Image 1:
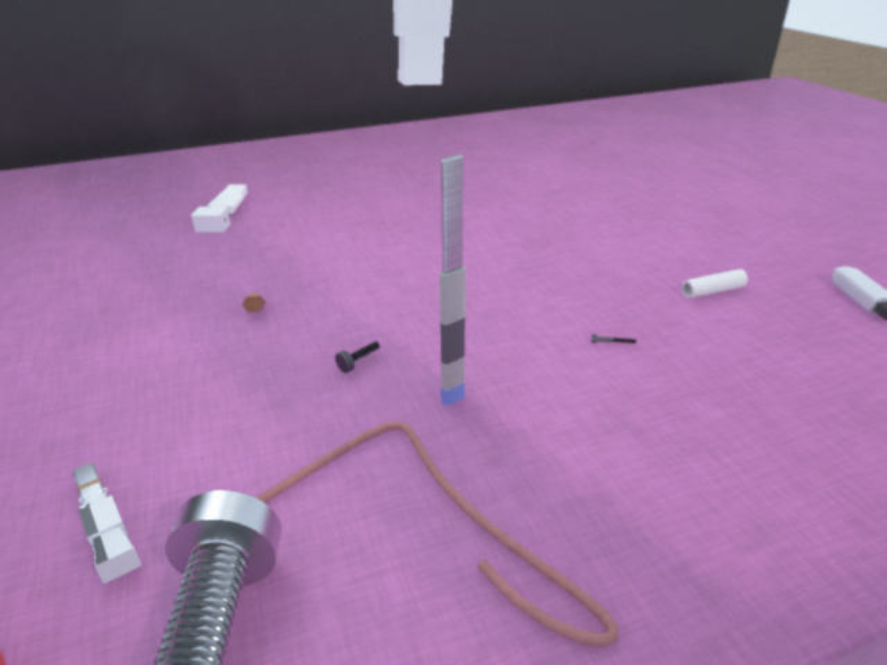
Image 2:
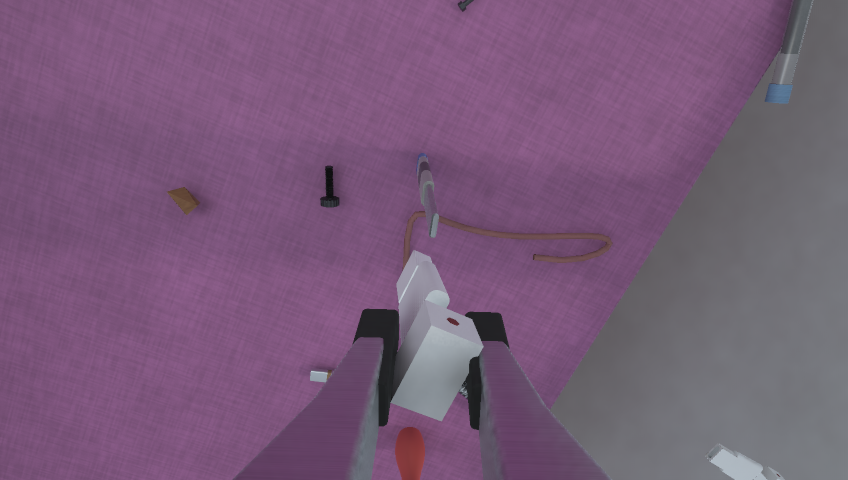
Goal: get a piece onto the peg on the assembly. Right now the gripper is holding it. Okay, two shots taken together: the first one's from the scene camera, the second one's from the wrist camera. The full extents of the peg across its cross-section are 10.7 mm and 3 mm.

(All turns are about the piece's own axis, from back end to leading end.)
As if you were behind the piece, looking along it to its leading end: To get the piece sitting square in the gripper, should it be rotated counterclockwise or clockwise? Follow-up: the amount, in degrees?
25° counterclockwise
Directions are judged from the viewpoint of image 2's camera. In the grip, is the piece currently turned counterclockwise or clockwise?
clockwise
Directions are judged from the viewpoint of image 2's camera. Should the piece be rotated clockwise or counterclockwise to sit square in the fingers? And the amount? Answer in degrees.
25° counterclockwise
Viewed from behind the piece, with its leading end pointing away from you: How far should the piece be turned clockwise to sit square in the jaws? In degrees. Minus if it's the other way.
-25
